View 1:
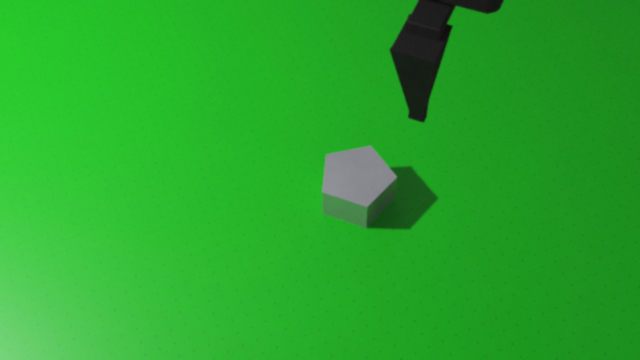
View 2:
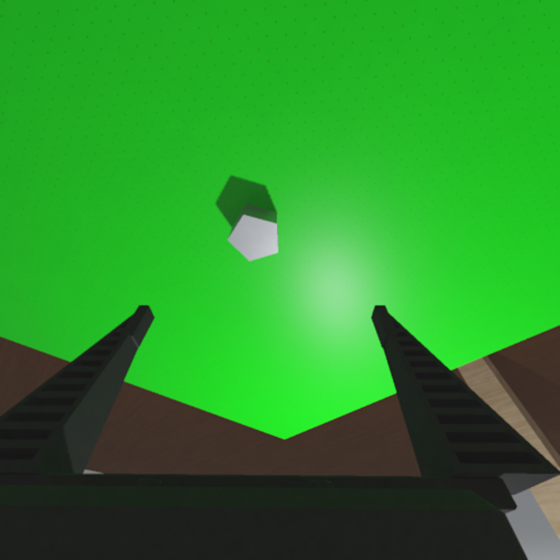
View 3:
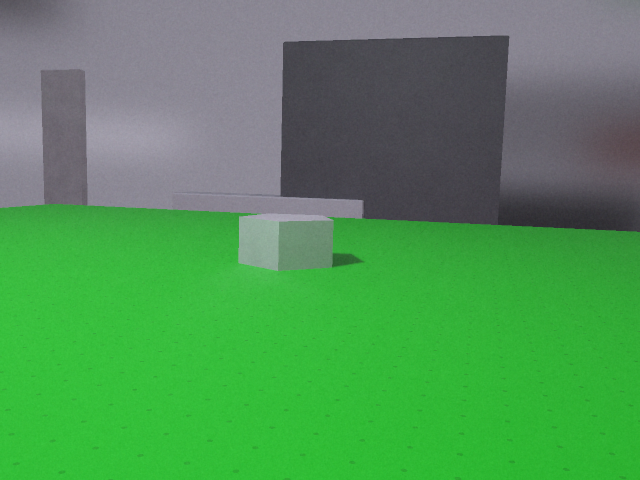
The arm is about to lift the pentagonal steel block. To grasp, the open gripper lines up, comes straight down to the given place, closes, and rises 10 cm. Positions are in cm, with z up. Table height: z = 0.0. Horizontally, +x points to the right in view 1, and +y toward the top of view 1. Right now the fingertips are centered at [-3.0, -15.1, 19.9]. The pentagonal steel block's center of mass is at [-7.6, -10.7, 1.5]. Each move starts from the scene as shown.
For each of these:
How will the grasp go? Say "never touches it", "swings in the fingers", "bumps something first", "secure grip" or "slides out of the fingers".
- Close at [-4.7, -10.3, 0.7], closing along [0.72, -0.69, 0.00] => slides out of the fingers
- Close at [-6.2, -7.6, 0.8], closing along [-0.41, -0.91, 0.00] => bumps something first
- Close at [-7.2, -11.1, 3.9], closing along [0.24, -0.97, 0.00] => never touches it
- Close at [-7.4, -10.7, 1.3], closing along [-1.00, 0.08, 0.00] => secure grip
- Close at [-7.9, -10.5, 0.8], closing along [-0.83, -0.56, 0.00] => secure grip
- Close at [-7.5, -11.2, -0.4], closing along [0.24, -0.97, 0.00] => bumps something first
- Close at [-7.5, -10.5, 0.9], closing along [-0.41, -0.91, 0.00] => secure grip
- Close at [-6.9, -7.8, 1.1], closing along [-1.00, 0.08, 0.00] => slides out of the fingers
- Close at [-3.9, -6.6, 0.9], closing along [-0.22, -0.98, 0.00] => bumps something first
